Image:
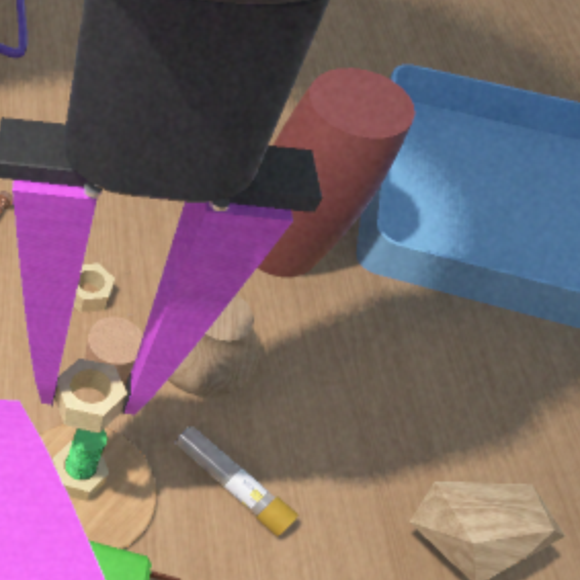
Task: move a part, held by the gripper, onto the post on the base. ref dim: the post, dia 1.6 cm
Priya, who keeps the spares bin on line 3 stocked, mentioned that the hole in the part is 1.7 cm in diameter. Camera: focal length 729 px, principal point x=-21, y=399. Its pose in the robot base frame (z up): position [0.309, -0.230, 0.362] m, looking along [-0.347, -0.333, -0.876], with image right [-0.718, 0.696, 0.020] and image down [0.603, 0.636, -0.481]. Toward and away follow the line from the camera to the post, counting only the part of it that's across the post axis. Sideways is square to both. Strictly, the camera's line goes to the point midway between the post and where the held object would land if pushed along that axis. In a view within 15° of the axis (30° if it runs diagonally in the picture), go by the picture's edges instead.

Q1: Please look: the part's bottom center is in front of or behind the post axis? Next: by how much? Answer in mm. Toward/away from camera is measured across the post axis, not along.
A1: 6 mm in front
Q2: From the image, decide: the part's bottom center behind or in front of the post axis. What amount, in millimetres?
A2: 6 mm in front
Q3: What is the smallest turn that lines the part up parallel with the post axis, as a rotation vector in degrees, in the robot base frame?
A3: [-6, 1, 0]
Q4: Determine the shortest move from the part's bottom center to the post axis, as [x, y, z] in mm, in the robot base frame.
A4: [-7.7, 2.7, 0.0]
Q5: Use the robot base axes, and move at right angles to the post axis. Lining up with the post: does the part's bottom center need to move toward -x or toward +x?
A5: -x
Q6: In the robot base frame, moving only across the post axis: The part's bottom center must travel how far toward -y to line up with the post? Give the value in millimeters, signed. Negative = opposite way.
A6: -3
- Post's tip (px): x=91, y=436
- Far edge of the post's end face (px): x=95, y=423
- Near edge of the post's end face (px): x=86, y=449
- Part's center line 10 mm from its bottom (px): x=90, y=391
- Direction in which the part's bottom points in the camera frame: [0.04, 0.56, 0.83]
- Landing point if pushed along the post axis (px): x=75, y=442
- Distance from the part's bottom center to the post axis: 8 mm
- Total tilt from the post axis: 6 degrees
